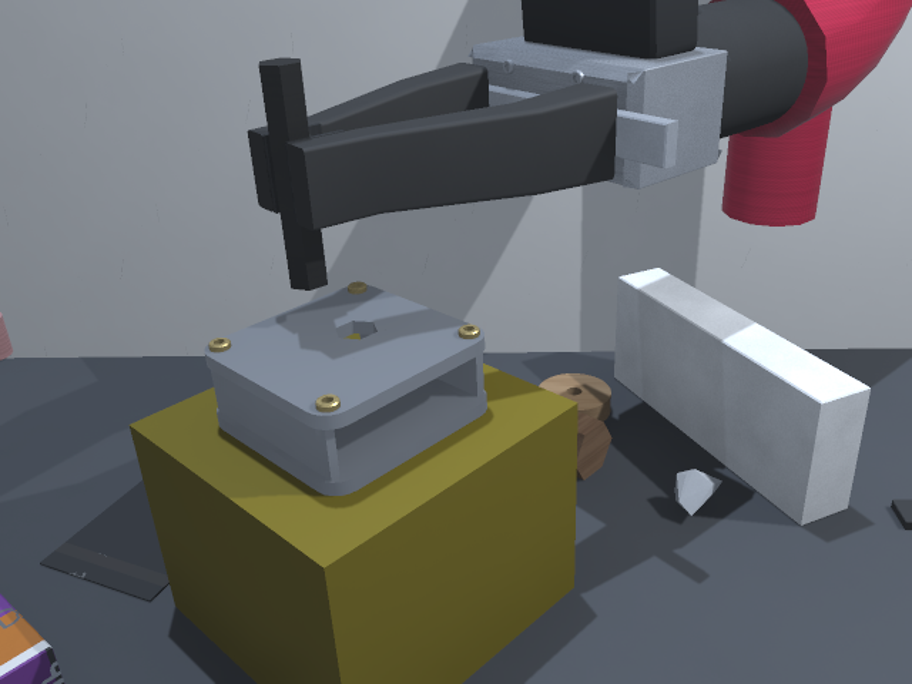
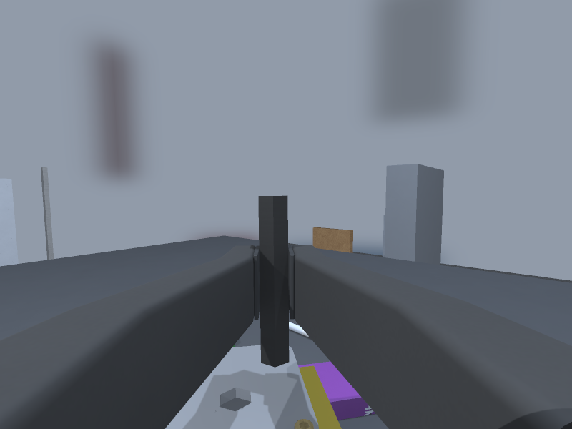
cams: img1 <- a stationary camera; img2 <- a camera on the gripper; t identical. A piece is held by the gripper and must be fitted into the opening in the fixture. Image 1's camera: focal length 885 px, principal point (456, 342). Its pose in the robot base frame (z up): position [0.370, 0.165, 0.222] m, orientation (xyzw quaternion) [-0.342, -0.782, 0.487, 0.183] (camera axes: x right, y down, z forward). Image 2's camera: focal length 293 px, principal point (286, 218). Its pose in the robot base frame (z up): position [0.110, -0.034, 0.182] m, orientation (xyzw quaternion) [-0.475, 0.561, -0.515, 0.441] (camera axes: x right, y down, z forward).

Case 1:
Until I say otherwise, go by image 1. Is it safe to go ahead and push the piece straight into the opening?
No. Twist the piece 7° counterclockwise, as seen from its back end. Shift the piece 12.6 mm right and 10.9 mm closer to the camera. Then guide it straight in.
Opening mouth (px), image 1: (356, 330)
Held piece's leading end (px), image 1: (309, 282)
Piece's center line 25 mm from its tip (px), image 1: (298, 205)
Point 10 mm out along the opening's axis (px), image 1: (353, 300)
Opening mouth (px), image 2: (235, 398)
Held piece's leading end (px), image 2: (275, 358)
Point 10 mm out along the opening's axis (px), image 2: (235, 374)
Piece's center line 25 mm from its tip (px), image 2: (274, 298)
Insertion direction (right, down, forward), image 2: [0.01, 1.00, 0.08]
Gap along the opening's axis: 12.8 mm
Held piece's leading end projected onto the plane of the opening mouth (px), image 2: (275, 387)
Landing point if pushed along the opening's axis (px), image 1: (314, 319)
